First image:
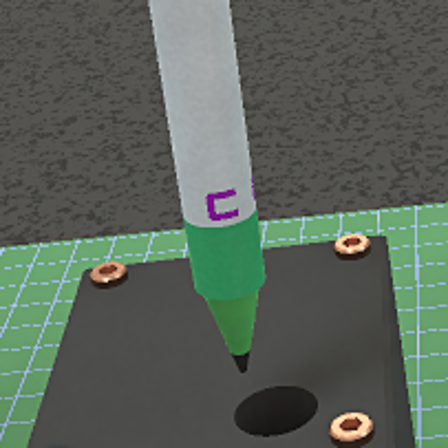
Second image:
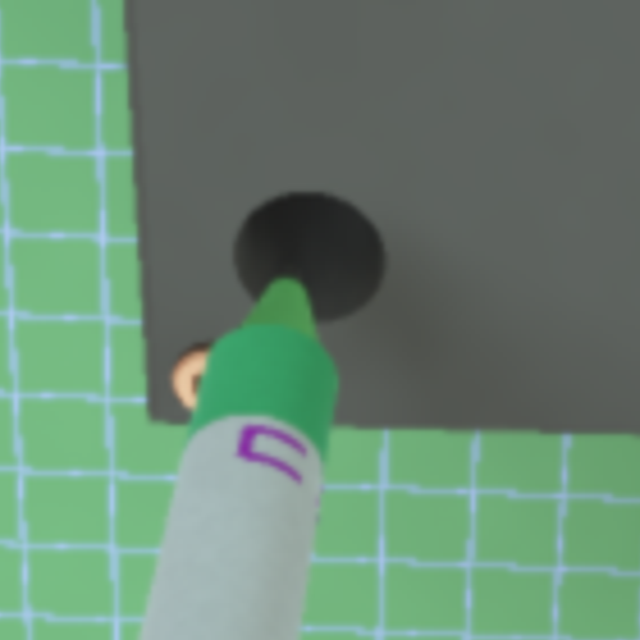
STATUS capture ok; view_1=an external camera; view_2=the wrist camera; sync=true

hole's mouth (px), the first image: x=275, y=410
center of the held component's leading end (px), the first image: x=243, y=371
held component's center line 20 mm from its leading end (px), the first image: x=224, y=243
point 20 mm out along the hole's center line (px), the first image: x=252, y=287
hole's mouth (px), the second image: x=309, y=258
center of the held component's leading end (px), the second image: x=291, y=269
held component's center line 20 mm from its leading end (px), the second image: x=260, y=429
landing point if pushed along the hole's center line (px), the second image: x=302, y=220
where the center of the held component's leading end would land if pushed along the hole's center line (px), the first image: x=252, y=415
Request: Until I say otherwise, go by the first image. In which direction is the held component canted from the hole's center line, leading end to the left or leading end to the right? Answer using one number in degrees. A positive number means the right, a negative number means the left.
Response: -3
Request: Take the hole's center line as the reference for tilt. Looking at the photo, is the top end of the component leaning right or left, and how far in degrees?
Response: Right, 3°
